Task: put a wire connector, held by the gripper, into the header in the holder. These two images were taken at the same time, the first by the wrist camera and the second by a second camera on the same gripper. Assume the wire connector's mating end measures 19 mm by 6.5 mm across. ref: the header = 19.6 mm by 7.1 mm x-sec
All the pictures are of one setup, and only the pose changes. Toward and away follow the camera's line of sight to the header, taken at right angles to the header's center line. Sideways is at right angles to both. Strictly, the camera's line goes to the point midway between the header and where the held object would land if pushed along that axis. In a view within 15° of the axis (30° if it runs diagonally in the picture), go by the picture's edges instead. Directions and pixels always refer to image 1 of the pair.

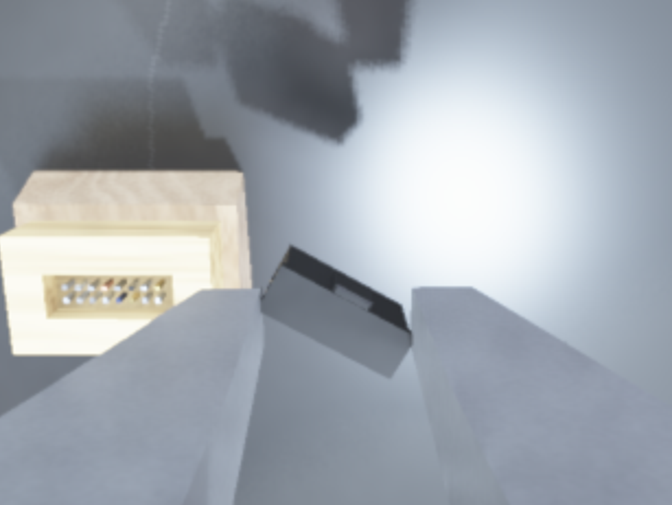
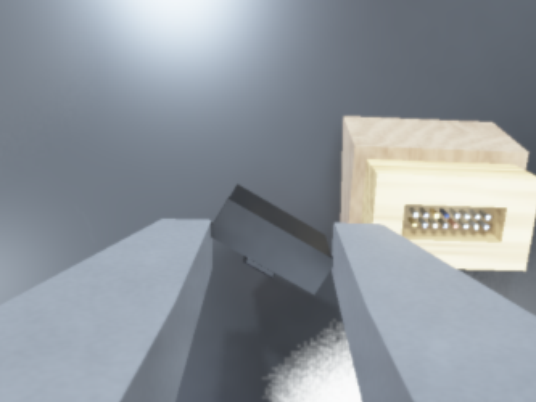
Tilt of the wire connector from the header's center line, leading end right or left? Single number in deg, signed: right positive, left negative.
-1
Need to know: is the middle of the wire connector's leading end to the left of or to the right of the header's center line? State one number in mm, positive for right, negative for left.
29.9
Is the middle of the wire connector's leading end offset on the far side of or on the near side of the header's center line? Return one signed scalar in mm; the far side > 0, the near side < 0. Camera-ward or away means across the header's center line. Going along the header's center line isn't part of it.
-16.6

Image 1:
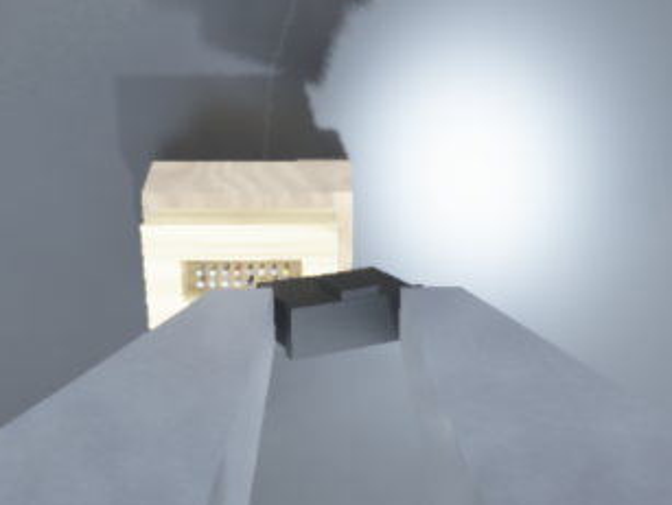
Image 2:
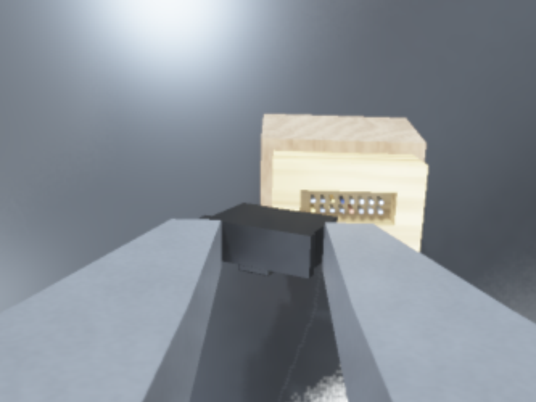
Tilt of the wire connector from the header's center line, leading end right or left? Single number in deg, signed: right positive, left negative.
-26
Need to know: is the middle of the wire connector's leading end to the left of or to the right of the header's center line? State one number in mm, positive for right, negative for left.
11.6
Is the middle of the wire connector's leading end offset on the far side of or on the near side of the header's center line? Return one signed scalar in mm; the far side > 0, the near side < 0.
-3.6
